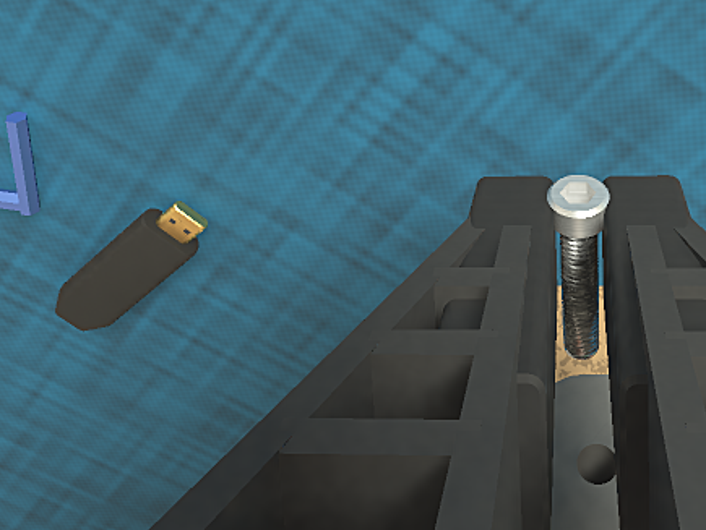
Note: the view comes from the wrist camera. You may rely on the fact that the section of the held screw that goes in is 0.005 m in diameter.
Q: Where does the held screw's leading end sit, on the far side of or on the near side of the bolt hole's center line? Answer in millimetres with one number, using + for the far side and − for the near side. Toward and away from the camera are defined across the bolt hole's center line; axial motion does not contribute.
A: +3.1
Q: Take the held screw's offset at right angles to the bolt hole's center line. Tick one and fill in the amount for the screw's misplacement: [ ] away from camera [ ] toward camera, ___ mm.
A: Away from camera, 3.1 mm
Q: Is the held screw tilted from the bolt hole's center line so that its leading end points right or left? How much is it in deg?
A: 0°
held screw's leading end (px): (581, 345)
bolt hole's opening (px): (597, 463)
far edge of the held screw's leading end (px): (581, 330)
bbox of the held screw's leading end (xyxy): [564, 330, 598, 360]
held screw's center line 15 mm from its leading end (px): (579, 263)
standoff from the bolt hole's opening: 20.2 mm
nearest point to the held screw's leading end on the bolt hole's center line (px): (596, 365)
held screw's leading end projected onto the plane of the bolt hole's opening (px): (583, 442)
